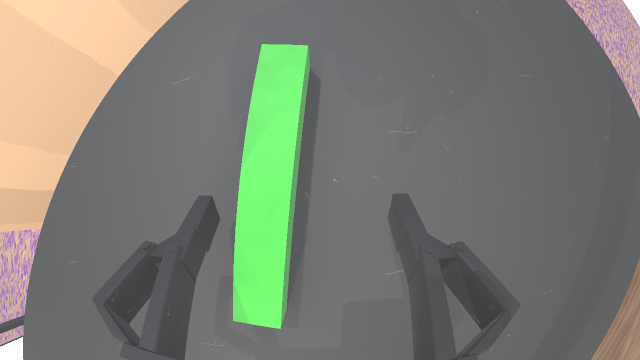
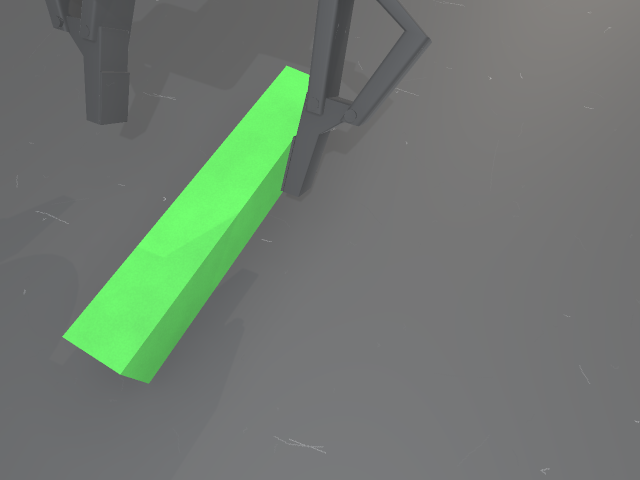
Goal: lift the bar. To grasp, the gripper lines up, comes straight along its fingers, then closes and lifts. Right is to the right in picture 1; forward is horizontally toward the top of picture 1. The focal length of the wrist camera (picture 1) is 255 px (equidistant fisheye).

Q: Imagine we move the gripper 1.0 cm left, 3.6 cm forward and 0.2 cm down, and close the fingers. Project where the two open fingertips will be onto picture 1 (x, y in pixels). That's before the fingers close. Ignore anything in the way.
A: [203, 143] and [369, 139]

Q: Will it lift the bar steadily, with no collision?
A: Yes.

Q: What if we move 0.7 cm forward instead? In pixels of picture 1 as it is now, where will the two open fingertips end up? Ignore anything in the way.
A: [216, 194] and [389, 192]

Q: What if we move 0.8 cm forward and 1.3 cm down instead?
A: [224, 193] and [383, 192]
